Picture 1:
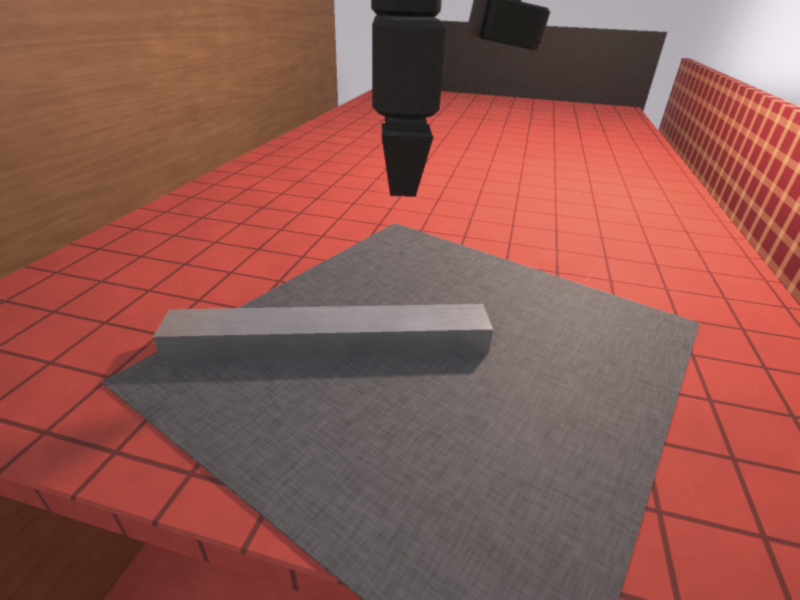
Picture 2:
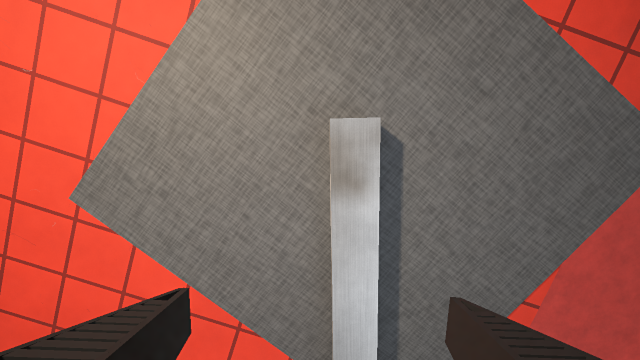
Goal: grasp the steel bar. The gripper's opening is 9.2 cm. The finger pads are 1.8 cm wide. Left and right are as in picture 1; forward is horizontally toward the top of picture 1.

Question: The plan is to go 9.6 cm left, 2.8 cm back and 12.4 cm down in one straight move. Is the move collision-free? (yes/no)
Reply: yes
